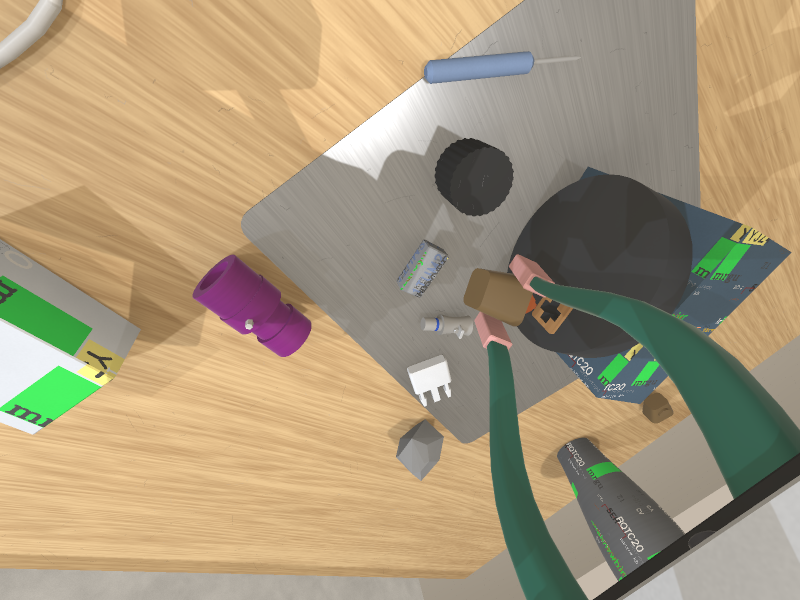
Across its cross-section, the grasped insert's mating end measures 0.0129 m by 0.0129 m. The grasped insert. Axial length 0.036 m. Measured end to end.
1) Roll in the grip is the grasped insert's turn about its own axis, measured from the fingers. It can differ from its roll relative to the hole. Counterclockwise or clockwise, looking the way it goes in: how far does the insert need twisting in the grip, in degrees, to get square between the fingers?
clockwise, 20 degrees
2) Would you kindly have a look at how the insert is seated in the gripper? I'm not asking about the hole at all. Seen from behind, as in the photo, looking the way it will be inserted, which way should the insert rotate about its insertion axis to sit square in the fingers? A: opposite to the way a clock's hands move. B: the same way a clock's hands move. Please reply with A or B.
B
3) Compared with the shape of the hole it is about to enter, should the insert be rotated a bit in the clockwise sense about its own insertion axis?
Yes
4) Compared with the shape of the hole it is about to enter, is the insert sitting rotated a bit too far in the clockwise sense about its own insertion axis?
No
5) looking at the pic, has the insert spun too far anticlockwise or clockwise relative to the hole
anticlockwise
